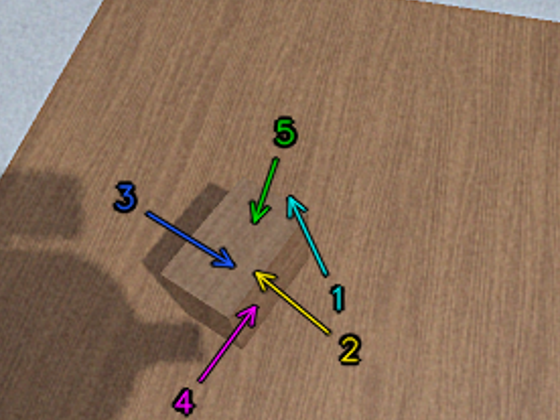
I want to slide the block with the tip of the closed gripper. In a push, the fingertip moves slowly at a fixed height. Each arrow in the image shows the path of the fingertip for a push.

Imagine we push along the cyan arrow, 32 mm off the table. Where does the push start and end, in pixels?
From (325, 273) to (290, 198)

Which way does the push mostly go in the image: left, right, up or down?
up

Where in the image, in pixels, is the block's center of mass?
(242, 265)

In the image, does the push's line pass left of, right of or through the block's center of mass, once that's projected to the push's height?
Right of it

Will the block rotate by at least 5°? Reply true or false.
true
